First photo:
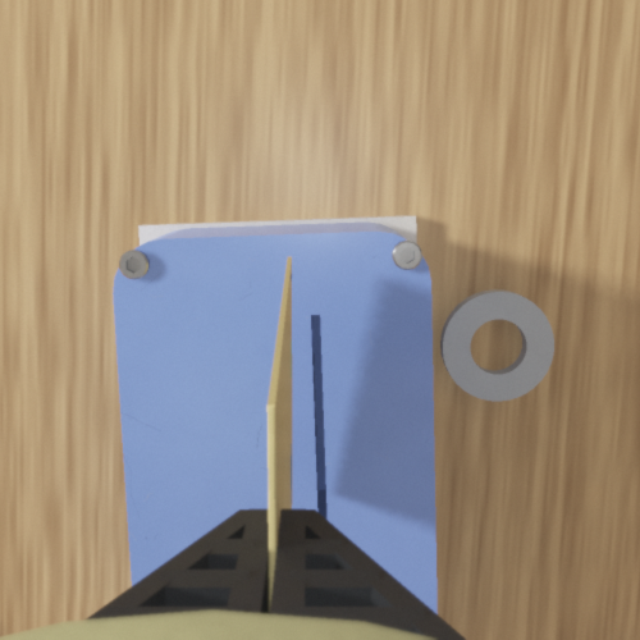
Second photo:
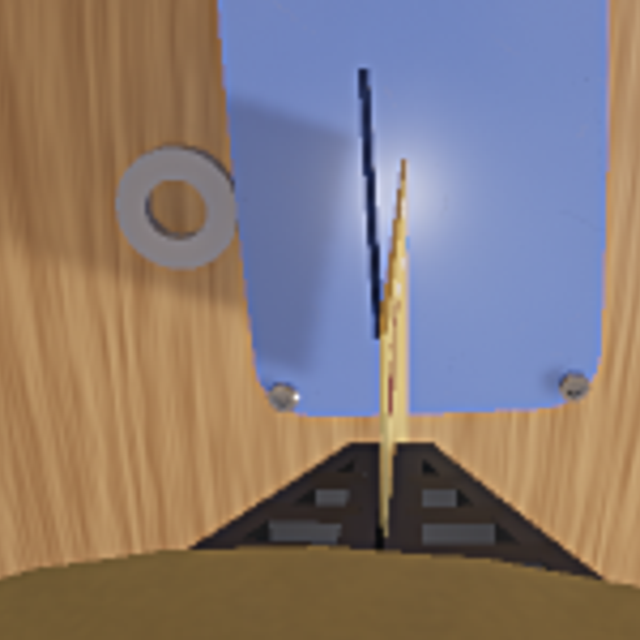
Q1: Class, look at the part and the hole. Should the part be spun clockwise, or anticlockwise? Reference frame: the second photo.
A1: anticlockwise

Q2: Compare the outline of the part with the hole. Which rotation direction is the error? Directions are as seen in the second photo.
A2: Clockwise

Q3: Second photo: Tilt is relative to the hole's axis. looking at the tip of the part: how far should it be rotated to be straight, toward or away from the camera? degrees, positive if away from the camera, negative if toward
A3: -5.2°

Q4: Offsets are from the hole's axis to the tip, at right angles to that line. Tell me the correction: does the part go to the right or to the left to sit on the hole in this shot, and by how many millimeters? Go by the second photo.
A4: To the left, 7.8 millimeters

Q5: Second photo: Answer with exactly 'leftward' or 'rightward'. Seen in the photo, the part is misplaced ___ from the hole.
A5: rightward

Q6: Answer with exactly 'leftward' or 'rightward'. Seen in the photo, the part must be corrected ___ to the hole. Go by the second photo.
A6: leftward

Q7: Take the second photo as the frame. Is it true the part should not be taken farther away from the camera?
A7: Yes
